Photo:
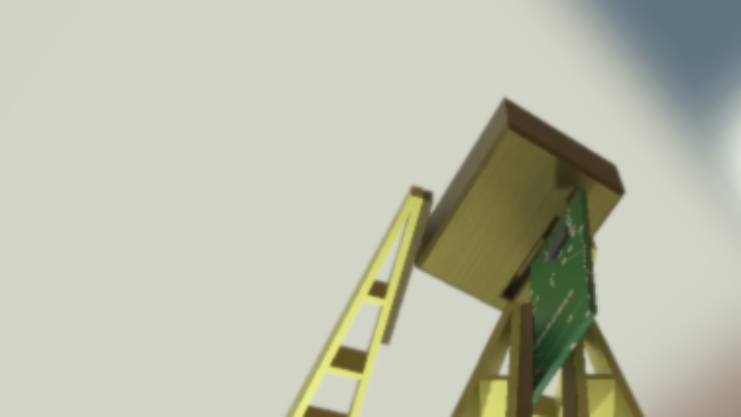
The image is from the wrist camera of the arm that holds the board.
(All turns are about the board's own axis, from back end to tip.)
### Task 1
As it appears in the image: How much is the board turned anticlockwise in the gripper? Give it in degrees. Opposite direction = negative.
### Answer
-30
